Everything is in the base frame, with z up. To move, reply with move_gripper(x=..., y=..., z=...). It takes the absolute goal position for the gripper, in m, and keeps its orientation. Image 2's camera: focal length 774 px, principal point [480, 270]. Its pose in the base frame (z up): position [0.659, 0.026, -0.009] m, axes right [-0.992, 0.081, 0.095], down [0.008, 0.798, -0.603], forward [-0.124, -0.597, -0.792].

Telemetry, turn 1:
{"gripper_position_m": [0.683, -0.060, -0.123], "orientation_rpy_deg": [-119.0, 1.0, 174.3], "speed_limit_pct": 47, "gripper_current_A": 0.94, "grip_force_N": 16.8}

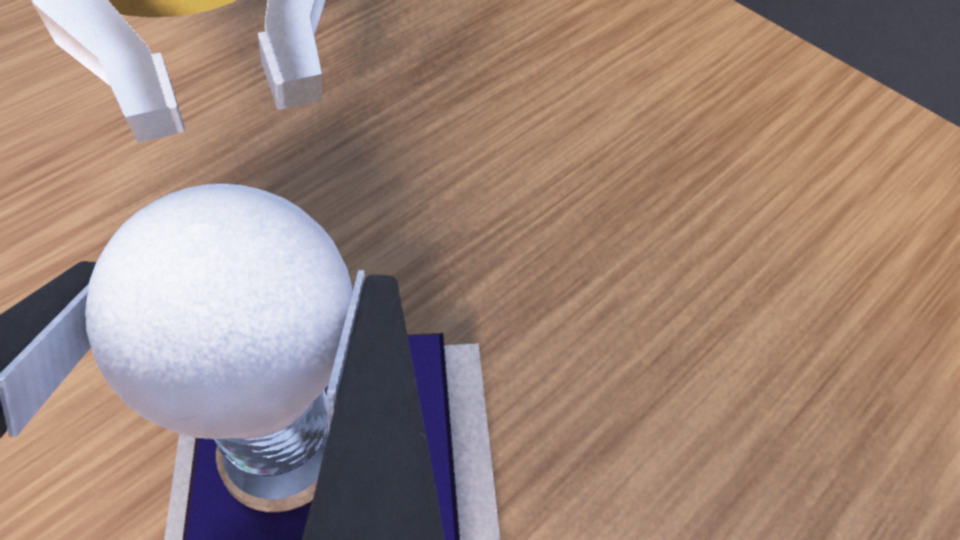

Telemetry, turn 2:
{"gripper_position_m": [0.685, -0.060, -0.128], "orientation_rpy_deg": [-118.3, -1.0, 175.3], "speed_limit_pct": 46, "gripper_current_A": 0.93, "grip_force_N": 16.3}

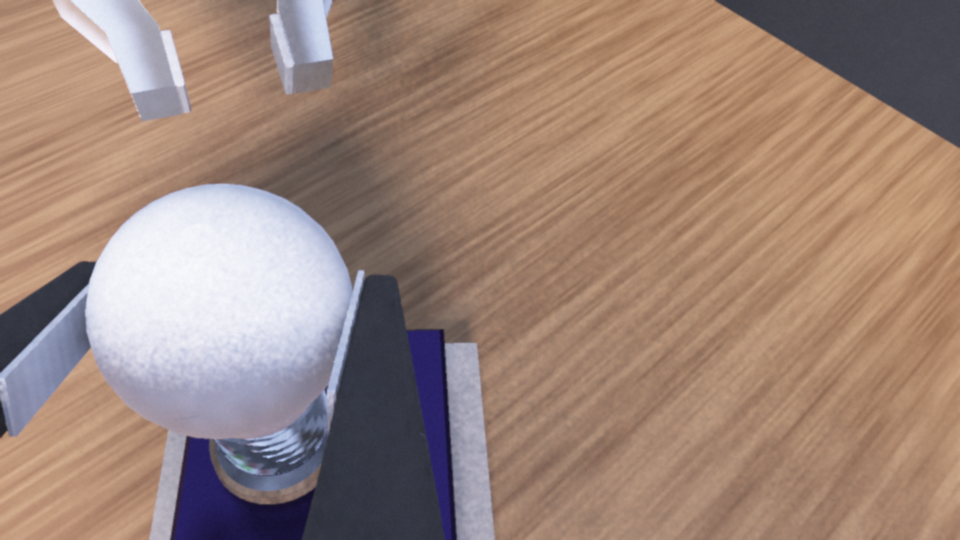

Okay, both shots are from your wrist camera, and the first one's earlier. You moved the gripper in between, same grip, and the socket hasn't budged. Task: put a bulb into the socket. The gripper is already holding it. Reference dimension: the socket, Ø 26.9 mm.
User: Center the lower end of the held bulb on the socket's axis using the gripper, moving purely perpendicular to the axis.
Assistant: move_gripper(x=0.686, y=-0.061, z=-0.128)
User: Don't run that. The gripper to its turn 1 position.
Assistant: move_gripper(x=0.683, y=-0.060, z=-0.123)
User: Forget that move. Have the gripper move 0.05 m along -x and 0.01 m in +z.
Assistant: move_gripper(x=0.635, y=-0.060, z=-0.118)
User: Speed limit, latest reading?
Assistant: 46%
